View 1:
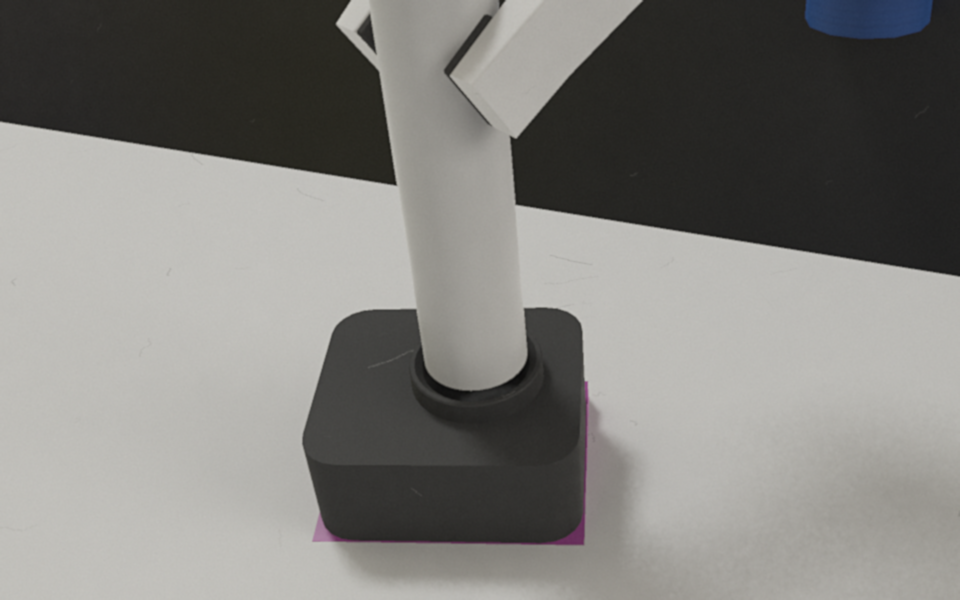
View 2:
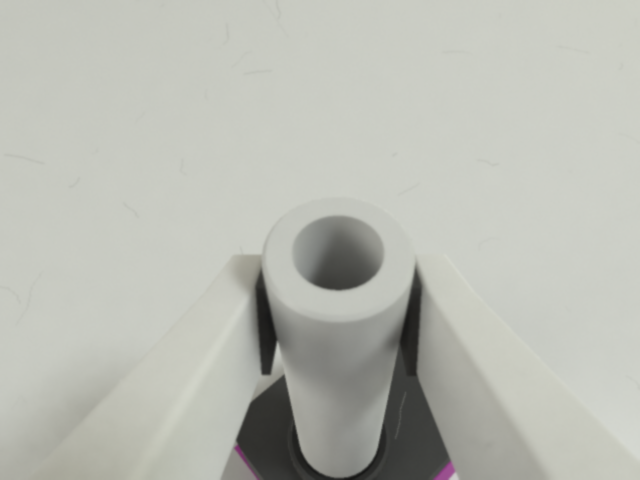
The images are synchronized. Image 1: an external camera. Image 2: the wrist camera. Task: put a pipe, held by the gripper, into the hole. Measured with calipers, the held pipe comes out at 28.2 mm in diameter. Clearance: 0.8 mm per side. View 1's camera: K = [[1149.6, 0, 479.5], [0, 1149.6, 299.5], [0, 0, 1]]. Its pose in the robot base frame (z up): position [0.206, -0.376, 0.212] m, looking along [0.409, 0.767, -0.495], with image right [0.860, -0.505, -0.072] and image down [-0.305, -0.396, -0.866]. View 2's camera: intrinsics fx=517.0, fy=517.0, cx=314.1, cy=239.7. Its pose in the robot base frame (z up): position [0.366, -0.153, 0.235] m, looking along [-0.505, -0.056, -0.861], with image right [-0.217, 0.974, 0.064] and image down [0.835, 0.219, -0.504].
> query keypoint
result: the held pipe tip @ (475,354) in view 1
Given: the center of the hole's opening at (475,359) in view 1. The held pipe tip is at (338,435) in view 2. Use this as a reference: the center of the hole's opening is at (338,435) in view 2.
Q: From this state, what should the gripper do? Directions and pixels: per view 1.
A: It's lined up and straight, so push it straight in.
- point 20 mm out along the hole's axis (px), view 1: (468,302)
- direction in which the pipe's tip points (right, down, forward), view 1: [0.09, 0.78, 0.62]
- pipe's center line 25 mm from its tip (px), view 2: (338,411)
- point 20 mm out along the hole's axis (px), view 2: (338,417)
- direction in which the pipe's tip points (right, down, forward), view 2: [0.04, 0.60, 0.80]
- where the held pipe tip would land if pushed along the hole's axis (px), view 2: (338,436)
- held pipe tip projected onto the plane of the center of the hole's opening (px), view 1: (476,358)

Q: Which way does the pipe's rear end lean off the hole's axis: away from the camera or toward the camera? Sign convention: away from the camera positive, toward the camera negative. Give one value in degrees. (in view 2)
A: 0

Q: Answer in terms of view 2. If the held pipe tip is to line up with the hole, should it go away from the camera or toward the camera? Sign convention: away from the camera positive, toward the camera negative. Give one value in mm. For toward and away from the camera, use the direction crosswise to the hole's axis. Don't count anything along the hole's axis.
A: 0.3

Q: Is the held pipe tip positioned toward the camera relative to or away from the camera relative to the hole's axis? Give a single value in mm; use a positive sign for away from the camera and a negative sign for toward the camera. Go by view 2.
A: -0.3
